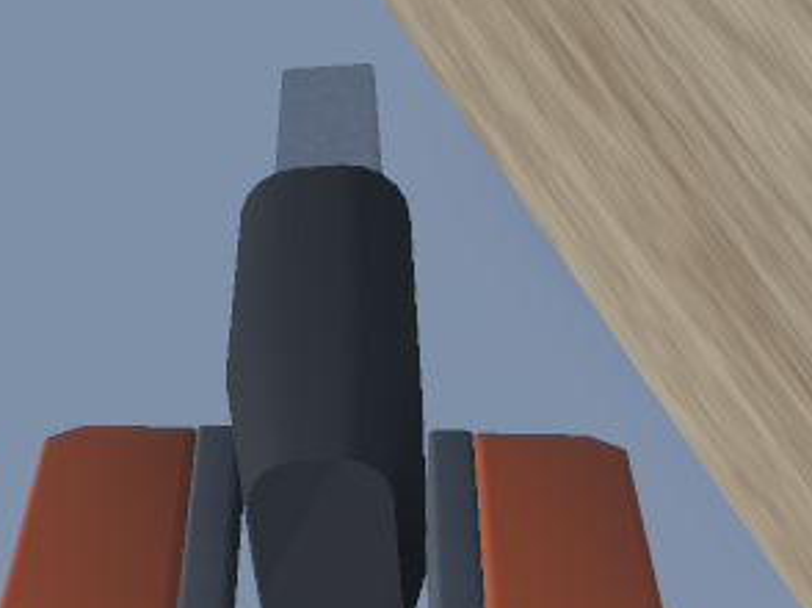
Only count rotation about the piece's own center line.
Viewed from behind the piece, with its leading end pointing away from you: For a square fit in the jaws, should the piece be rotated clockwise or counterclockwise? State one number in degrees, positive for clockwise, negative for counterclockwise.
6
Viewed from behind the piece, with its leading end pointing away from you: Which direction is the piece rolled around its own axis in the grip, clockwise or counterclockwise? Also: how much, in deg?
counterclockwise, 6°
